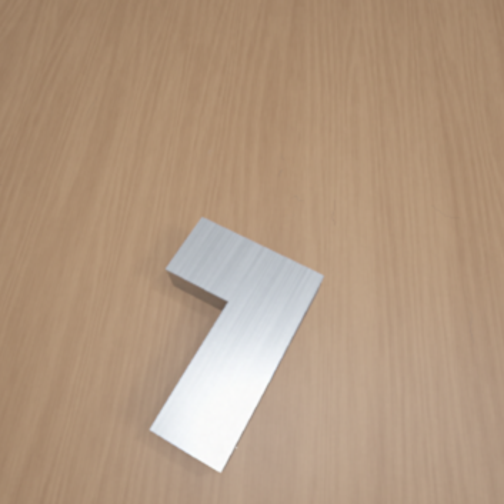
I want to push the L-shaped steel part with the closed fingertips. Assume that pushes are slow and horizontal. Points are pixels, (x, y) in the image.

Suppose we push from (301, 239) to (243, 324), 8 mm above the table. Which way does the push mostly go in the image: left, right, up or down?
down

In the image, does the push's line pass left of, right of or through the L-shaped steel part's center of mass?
Through it

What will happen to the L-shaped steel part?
It slides along with almost no turn.
